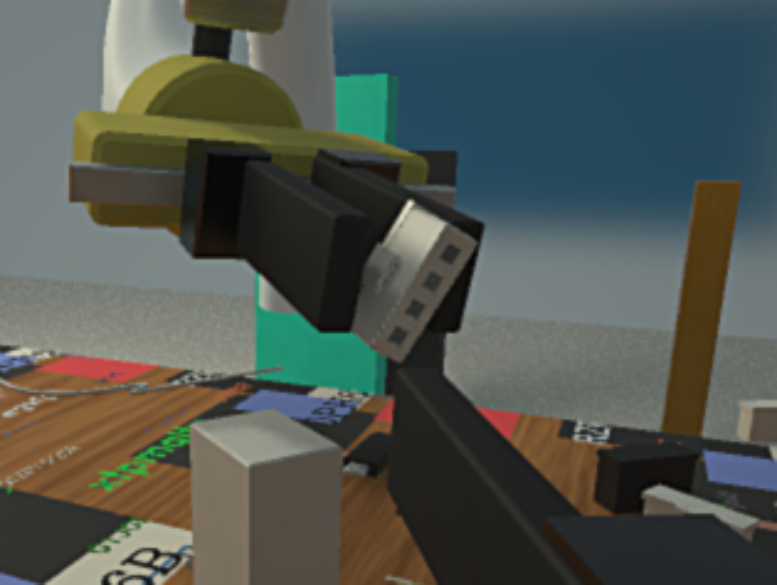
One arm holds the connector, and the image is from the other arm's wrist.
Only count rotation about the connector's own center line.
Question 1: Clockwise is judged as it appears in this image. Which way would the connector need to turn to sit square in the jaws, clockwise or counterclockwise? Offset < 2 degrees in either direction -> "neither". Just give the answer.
Counterclockwise
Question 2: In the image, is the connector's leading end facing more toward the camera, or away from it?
Toward
